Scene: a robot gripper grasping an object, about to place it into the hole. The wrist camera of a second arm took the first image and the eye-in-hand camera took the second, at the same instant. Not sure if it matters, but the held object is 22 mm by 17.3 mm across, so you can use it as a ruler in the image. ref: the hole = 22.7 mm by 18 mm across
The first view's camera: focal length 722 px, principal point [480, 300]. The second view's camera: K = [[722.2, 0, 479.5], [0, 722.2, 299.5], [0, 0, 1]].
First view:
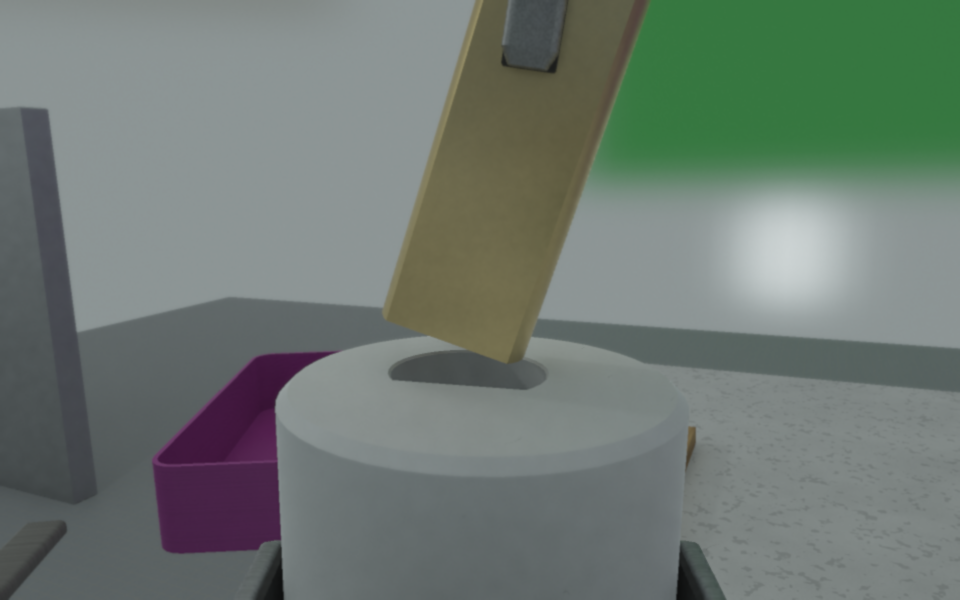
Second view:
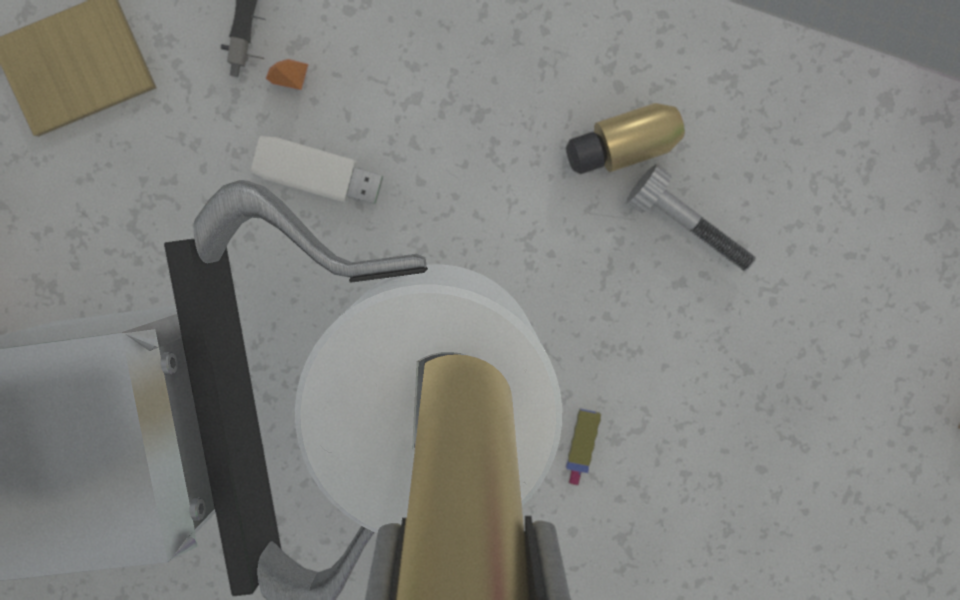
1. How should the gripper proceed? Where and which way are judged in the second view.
Swing the object's back end 17 degrees towards the camera, pivoting on its tip. Twist it 3 degrees clockwise, as seen from its back end. Move the object 1.9 mm left and 2.6 mm away from the camera. Then slide it straight in.
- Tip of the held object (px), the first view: [454, 331]
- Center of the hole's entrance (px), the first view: [468, 370]
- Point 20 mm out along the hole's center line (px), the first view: [469, 234]
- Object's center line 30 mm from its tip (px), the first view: [519, 133]
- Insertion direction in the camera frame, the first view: [-0.01, 0.98, 0.19]
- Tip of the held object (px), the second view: [457, 402]
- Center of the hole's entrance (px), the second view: [448, 407]
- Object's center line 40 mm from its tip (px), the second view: [452, 551]
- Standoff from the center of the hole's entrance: 5.4 mm
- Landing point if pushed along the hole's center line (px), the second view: [457, 395]
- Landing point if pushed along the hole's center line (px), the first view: [453, 366]
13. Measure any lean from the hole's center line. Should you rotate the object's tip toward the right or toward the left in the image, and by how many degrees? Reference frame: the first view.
Toward the right, 17°
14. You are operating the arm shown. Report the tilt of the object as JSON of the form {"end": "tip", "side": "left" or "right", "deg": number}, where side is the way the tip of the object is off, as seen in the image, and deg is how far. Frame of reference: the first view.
{"end": "tip", "side": "left", "deg": 17}
